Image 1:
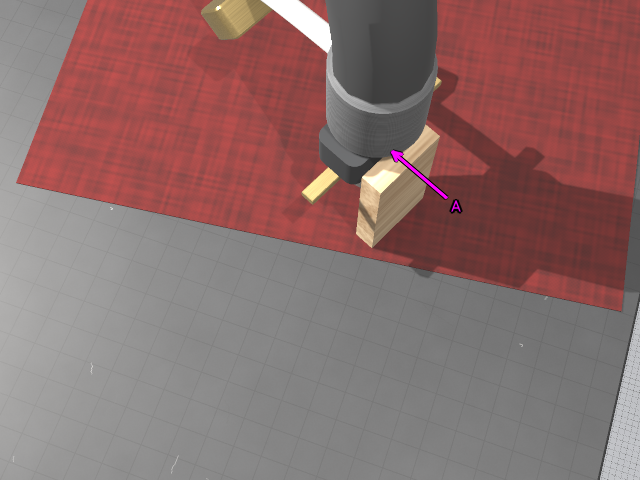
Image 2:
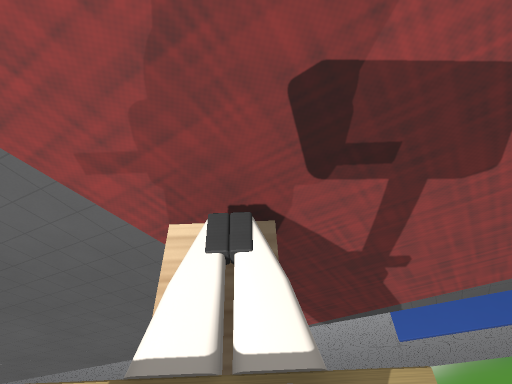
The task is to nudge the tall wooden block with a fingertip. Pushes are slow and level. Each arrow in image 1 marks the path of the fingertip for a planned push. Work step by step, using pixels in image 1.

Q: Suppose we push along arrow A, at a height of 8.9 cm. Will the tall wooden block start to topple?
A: Center of mass: [395, 188]
Path: [446, 197] to [392, 152]
The push is 8.9 cm up, and the edge of the base is 0.8 cm past the center of mass.
Tipping takes table friction over about 0.1, and most tables have more.
Answer: Yes
